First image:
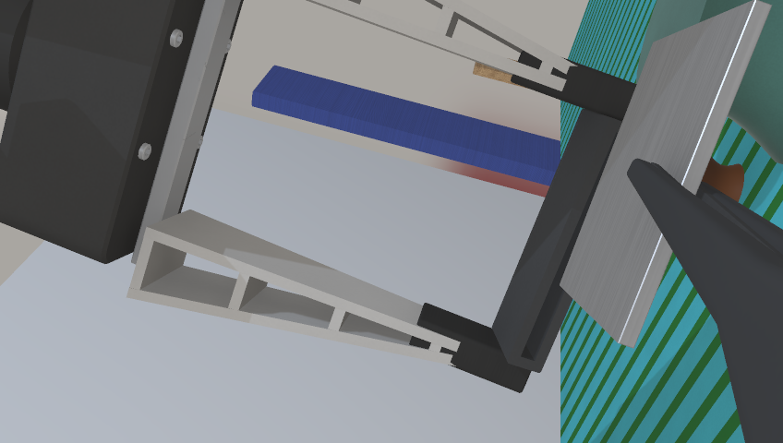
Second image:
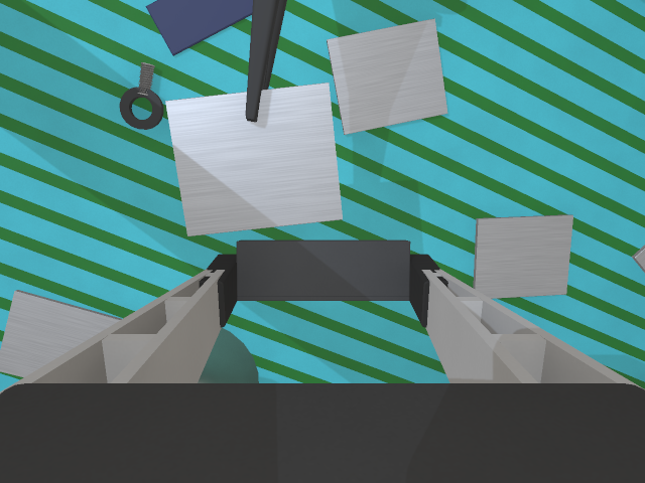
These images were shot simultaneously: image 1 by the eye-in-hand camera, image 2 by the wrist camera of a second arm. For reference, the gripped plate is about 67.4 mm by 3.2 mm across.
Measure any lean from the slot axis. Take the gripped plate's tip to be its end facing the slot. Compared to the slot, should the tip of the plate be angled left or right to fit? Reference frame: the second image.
Left.
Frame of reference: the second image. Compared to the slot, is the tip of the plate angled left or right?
Right.
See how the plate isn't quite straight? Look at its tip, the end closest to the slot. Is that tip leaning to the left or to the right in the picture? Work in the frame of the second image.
Right
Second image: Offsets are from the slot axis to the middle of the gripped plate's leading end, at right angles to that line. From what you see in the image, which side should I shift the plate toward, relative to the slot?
The right
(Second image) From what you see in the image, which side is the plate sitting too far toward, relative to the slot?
The left
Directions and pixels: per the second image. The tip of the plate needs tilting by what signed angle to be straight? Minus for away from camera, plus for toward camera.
+6°
